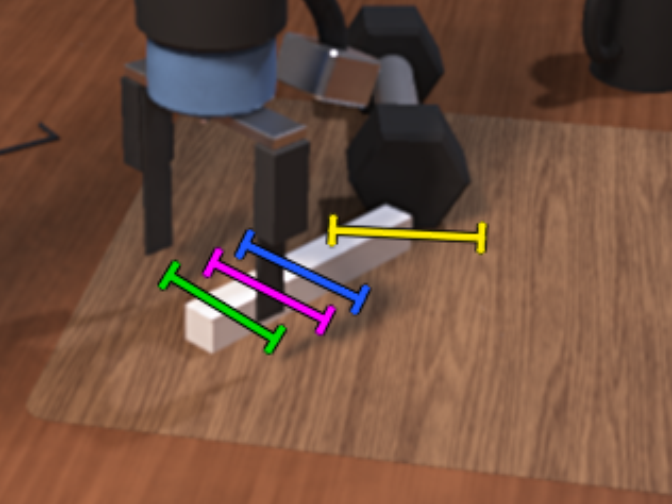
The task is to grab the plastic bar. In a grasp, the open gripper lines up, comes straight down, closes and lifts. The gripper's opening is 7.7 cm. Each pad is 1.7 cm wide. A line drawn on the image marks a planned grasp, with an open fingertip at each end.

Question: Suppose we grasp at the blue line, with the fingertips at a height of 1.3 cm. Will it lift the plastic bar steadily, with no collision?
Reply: Yes
